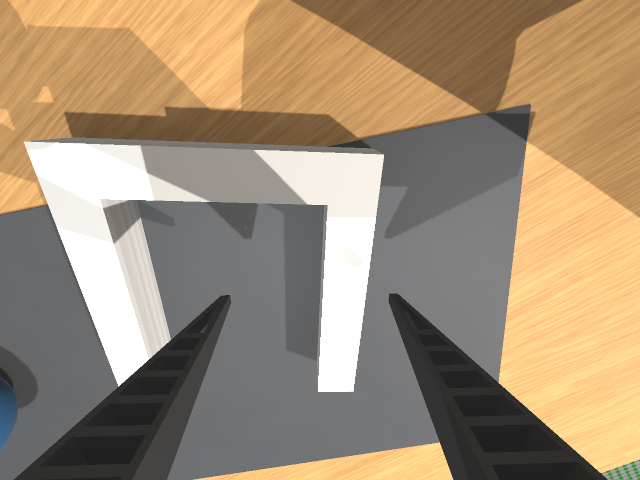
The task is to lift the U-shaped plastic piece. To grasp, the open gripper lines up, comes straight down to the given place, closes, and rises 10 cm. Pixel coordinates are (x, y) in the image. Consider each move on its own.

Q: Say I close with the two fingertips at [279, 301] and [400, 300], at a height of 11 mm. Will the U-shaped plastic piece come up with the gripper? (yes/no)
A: yes

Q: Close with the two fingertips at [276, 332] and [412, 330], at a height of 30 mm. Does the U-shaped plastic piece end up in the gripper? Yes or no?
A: No

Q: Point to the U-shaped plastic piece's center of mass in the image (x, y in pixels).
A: [230, 258]

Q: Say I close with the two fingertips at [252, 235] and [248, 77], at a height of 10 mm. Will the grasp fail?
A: No.

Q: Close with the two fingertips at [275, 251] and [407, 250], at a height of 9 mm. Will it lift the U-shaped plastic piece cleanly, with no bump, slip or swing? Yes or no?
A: Yes

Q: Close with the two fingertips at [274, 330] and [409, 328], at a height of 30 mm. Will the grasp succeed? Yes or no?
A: No

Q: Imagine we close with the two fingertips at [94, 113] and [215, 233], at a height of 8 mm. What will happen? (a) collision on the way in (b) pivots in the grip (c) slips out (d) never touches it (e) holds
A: b
